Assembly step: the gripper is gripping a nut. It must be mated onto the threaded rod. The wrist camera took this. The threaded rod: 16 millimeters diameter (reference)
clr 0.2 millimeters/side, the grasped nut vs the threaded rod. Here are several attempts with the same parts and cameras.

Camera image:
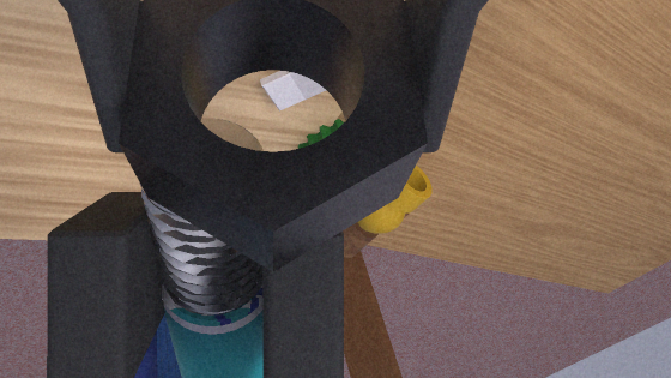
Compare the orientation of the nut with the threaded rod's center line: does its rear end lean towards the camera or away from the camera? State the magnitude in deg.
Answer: Towards, 17°

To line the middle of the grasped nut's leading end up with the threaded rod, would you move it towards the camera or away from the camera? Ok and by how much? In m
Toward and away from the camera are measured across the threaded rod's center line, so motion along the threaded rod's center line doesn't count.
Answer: Away, 0.0030 m

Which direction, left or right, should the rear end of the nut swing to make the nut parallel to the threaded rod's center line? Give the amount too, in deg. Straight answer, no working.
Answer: Right, 2°
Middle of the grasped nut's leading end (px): [273, 133]

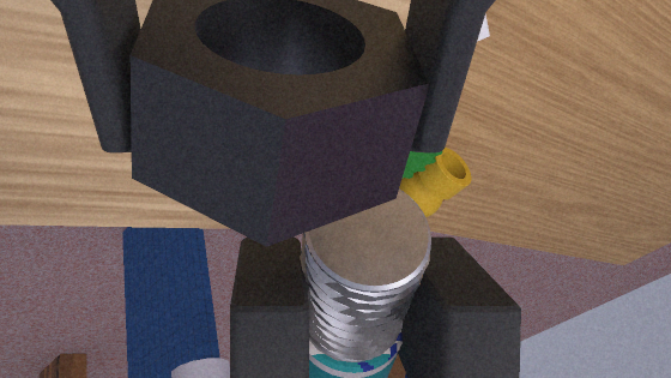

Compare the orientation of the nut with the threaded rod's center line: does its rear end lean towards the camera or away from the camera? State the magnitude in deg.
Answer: Away, 16°

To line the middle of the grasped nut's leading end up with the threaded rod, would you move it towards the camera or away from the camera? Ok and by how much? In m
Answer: Towards, 0.0005 m

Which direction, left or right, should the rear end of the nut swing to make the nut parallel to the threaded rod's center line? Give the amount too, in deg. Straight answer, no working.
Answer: Left, 4°
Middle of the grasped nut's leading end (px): [265, 144]

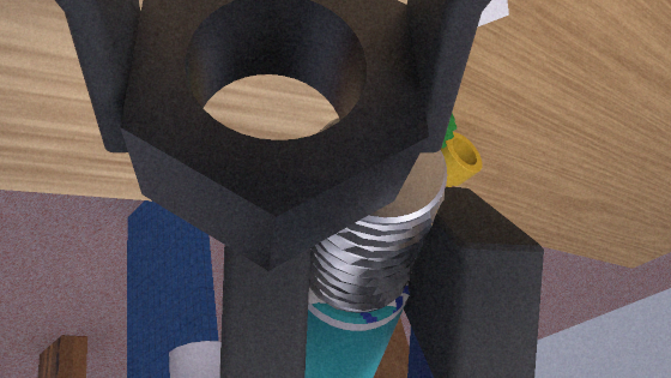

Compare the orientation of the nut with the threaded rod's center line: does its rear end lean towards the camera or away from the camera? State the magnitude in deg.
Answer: Towards, 8°

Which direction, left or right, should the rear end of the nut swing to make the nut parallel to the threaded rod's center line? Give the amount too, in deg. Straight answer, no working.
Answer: Left, 3°
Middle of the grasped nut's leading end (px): [269, 135]

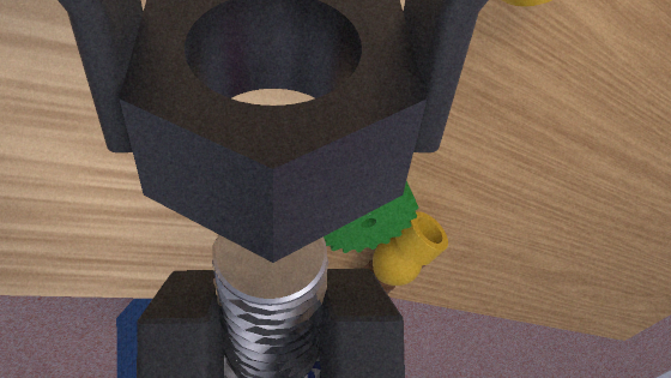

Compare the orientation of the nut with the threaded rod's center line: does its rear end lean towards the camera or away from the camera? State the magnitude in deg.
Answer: Towards, 4°

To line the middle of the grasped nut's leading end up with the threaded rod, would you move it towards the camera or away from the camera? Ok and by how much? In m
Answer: Away, 0.0017 m

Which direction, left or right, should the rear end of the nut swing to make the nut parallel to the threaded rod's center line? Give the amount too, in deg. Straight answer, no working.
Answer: 0°
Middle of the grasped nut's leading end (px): [273, 140]

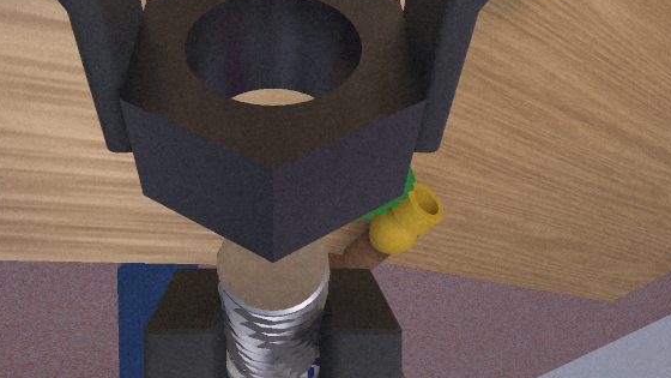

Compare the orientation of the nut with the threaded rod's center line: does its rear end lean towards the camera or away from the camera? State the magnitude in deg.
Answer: 0°

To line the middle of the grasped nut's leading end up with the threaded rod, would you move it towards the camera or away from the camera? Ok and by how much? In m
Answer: 0.0000 m

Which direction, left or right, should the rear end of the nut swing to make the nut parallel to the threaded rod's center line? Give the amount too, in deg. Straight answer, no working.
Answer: 0°
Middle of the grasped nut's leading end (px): [273, 140]

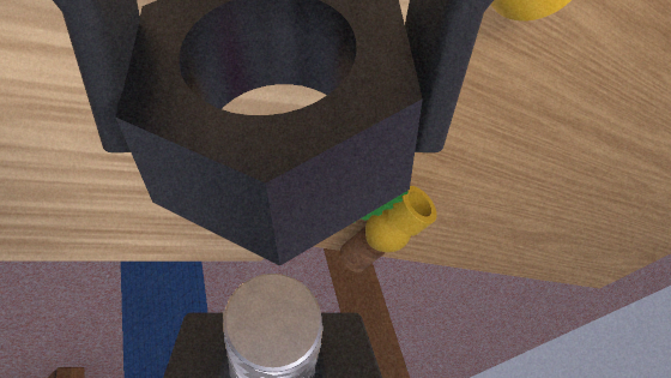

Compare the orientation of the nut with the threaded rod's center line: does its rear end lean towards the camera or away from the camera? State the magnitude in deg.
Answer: Towards, 1°

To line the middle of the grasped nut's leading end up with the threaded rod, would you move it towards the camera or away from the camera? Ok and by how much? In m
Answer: Towards, 0.0023 m

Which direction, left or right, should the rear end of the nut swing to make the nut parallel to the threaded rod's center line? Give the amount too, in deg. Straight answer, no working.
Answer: Right, 5°
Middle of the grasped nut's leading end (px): [278, 139]

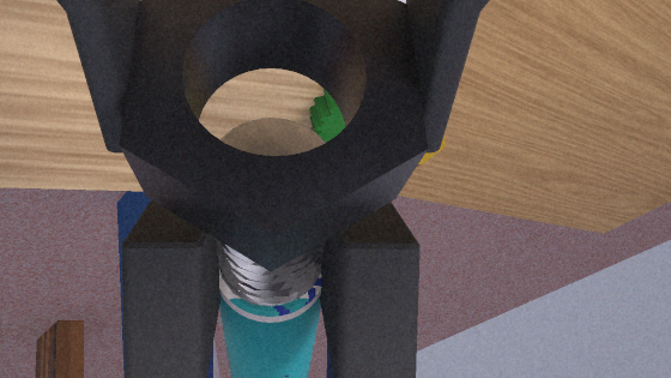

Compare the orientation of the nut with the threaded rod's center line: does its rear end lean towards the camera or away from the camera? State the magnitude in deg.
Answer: Towards, 12°

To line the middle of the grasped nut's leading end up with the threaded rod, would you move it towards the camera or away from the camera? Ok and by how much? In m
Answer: Away, 0.0001 m

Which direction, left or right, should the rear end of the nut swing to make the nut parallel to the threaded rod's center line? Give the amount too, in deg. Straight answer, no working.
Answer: Left, 1°
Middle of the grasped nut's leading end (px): [271, 132]

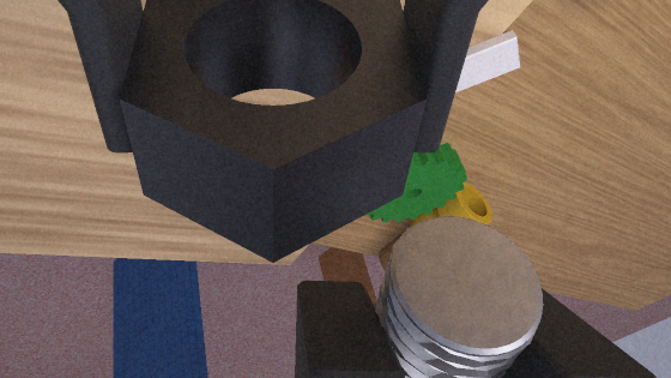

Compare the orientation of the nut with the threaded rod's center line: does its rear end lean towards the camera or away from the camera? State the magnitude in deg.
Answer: 0°

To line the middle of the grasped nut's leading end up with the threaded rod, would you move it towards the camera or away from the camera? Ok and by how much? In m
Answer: Towards, 0.0052 m

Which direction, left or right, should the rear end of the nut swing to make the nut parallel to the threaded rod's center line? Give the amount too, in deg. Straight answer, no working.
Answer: Right, 1°
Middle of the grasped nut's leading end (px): [273, 140]
